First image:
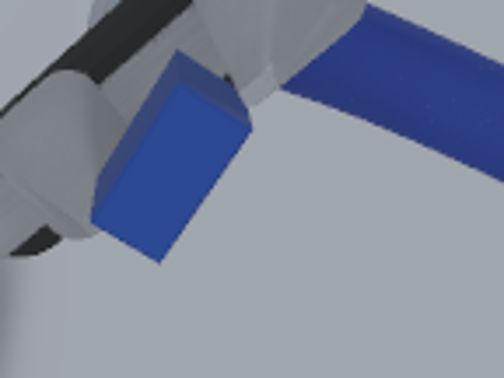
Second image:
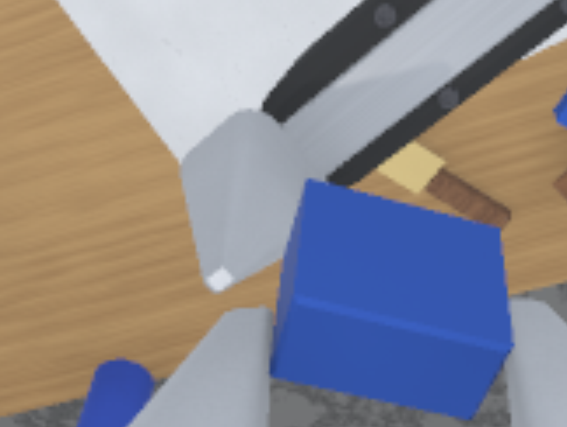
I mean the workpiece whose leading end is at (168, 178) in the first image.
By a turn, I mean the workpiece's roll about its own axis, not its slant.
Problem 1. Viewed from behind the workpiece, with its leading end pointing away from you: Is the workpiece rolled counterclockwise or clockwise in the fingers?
Clockwise

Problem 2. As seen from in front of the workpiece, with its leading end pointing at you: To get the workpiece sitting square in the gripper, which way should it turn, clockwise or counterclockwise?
Clockwise

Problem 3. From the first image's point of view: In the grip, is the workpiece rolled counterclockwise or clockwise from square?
Counterclockwise

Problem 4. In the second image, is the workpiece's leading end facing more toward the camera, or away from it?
Away

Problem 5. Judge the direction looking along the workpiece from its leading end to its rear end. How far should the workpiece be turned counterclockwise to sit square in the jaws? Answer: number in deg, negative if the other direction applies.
-18
